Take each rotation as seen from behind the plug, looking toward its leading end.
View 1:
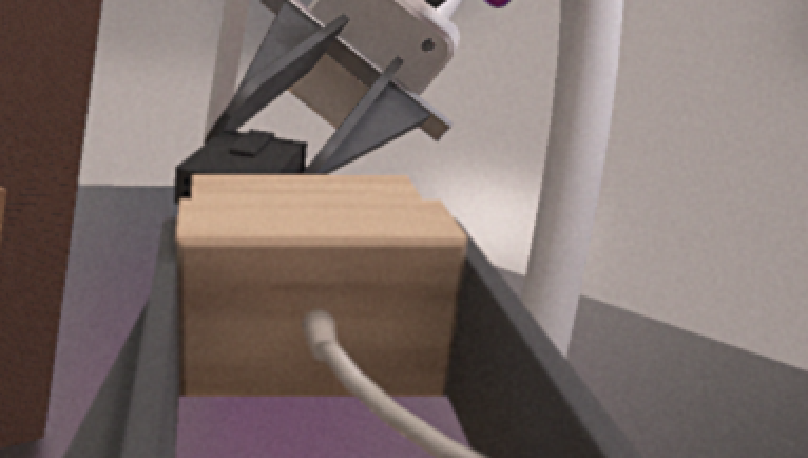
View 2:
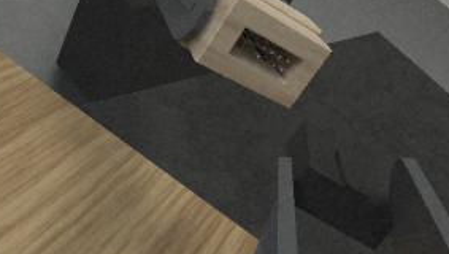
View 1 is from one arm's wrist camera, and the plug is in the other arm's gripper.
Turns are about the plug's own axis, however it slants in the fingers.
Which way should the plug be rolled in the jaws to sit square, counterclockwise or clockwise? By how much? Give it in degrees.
Counterclockwise, 31.8°
